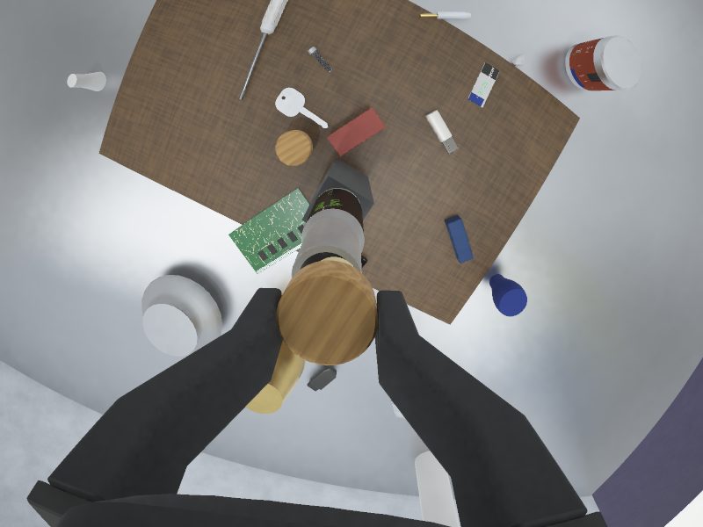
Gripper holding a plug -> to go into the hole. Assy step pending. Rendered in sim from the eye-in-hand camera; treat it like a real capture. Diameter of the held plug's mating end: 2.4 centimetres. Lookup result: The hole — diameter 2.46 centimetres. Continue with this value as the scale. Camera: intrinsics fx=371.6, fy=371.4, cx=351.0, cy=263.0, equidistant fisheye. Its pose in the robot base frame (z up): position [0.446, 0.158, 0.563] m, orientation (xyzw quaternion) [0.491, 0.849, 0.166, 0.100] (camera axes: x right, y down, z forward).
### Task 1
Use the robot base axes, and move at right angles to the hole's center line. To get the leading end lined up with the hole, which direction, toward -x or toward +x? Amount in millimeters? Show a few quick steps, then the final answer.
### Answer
Move to the right ≈ -3.5 mm, along [-0.36, 0.93, 0.00]
Move away from the viewer ≈ 0.3 mm, along [0.93, 0.36, 0.00]
x: -3.5 × -0.36 + 0.3 × 0.93 = 1.5 mm
Answer: +x, 1.5 mm

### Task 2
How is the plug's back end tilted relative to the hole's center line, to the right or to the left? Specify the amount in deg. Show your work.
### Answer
Leading end at (334, 280)
30 mm back along its center line: (329, 305)
If it were straight, that would be at (330, 314)
The difference has a component of 2.0 px to the left
At about 2.76 px/mm, that's 2.0 / 2.76 = 0.7 mm
Its back end leans asin(0.7 / 30) = 1° that way, so its leading end points to the right
Answer: left, 1 degree

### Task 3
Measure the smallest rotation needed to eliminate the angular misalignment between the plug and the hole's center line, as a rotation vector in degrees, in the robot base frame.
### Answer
[-4, 6, 0]

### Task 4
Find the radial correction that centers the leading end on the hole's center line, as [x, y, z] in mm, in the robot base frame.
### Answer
[1.6, -3.2, 0.0]

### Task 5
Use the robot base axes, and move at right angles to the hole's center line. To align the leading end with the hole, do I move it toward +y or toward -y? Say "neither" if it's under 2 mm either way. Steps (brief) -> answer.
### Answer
Move to the right ≈ -3.5 mm, along [-0.36, 0.93, 0.00]
Move away from the viewer ≈ 0.3 mm, along [0.93, 0.36, 0.00]
y: -3.5 × 0.93 + 0.3 × 0.36 = -3.1 mm
Answer: -y

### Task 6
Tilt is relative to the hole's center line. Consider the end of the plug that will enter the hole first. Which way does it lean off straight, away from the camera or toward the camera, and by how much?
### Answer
Away from the camera, 7°

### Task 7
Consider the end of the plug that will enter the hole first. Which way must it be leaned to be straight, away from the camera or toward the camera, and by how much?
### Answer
Toward the camera, 7°

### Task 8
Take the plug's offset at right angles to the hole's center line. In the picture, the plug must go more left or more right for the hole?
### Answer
More left

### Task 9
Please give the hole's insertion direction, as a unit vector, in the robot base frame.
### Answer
[0.00, 0.00, -1.00]
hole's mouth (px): (326, 278)
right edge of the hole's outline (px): (353, 282)
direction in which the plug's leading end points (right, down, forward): [0.01, -0.26, 0.96]
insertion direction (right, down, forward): [0.01, -0.38, 0.92]
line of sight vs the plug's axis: 18 degrees
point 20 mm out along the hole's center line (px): (323, 299)
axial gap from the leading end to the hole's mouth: 1.4 mm
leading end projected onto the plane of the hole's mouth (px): (334, 278)
